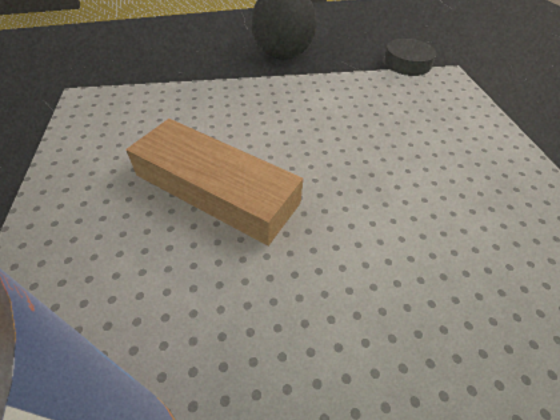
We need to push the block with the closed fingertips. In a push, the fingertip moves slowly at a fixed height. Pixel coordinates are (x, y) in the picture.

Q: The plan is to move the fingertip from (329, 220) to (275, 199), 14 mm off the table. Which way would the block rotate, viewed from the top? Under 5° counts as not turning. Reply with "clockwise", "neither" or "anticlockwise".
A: neither
